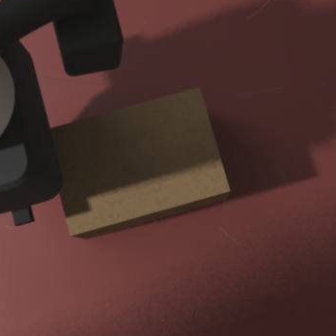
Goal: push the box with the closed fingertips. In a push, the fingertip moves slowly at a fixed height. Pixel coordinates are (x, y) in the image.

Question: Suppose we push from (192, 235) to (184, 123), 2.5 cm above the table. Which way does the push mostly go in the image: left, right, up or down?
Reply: up

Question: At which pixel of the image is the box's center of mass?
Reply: (139, 167)

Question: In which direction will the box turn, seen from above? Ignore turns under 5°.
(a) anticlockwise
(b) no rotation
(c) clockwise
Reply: a
